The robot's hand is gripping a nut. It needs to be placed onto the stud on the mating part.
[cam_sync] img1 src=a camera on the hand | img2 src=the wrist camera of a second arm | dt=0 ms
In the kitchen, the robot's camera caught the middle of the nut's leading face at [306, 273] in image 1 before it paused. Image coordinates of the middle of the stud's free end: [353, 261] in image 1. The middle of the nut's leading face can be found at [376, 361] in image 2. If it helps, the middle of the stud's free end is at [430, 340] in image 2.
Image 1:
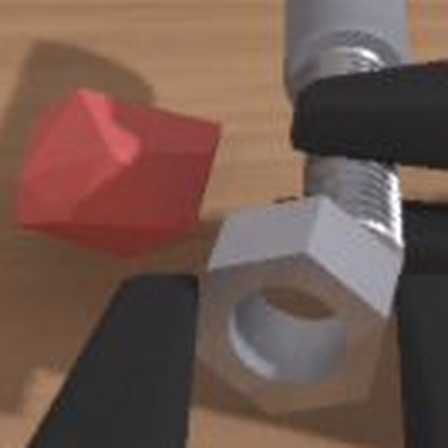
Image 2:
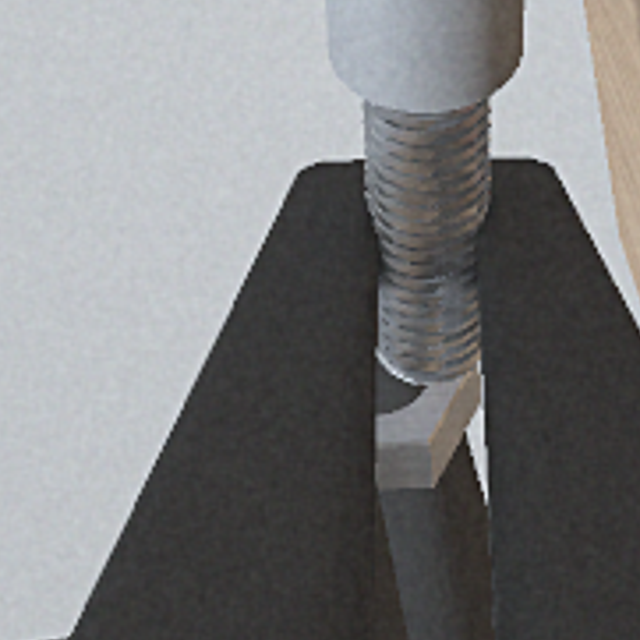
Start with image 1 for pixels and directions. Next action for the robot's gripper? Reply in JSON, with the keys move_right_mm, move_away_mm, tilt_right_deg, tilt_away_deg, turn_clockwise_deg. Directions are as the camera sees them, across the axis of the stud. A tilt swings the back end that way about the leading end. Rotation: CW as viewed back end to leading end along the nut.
{"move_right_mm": 4.4, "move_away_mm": 5.8, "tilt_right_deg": 11, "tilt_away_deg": 0, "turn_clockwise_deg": 0}

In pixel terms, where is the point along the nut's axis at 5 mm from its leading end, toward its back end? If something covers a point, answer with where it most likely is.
[295, 309]

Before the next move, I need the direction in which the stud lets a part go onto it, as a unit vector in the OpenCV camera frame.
[-0.02, -0.44, 0.90]

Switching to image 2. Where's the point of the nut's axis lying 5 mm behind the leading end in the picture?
[380, 388]

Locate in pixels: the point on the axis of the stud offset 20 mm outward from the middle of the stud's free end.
[432, 486]

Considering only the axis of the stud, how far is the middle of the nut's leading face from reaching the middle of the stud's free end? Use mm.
9 mm

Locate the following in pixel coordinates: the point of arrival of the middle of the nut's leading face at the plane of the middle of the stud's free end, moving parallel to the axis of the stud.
[374, 291]

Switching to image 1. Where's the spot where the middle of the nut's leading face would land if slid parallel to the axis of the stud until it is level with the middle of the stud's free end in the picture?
[306, 212]
